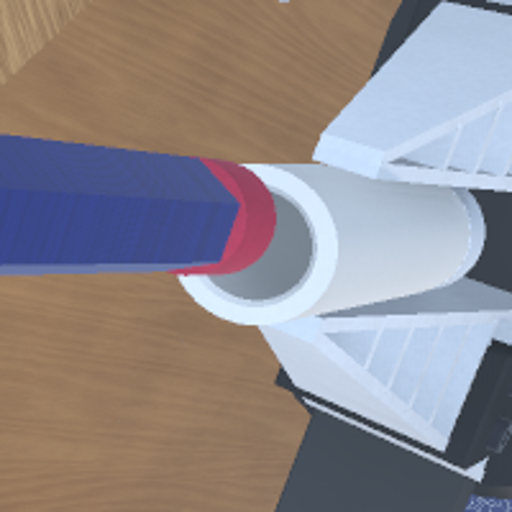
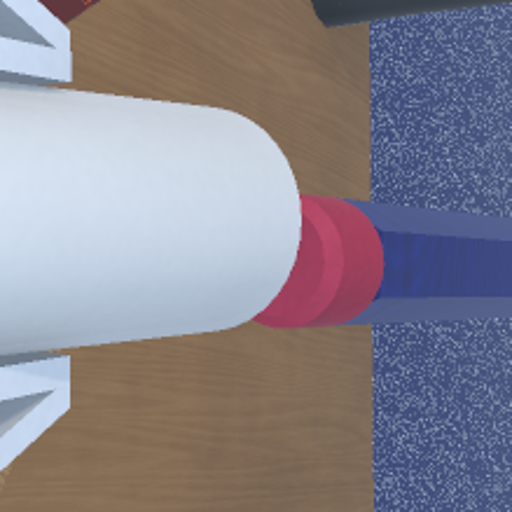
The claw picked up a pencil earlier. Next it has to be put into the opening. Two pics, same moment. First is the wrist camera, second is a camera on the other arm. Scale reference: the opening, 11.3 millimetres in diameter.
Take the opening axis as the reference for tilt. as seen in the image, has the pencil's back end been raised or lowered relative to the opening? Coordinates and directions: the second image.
it's been lowered.

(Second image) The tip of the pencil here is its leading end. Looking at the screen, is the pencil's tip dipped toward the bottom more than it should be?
No

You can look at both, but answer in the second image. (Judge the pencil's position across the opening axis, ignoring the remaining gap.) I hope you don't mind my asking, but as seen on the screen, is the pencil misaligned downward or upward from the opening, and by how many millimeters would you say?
Downward, 3 mm

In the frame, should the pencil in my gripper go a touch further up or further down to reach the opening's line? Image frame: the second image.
up
